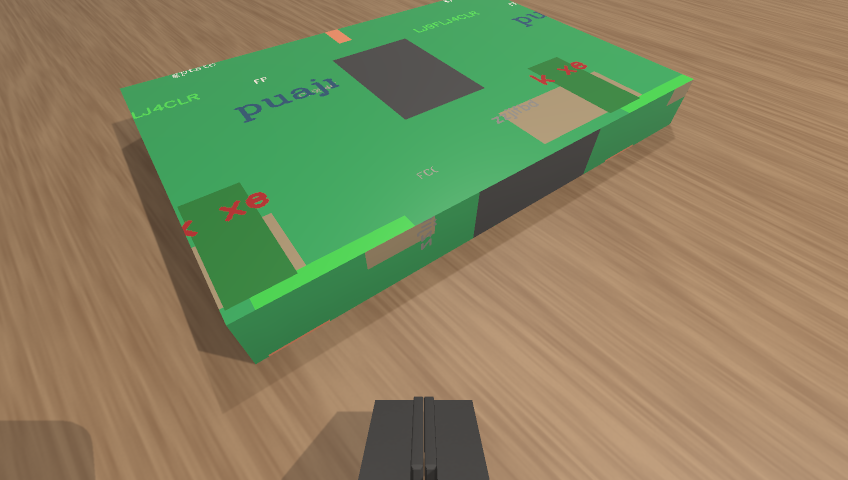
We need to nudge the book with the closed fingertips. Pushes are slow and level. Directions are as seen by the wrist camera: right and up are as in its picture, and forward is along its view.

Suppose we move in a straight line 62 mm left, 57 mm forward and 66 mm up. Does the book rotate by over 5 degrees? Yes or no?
Yes

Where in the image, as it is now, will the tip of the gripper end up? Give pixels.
(260, 173)

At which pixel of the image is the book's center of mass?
(411, 107)

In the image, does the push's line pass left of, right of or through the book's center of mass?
Left of it

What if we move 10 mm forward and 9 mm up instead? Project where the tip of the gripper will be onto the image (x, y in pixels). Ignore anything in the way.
(423, 363)

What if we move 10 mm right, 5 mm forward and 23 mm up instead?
(463, 313)
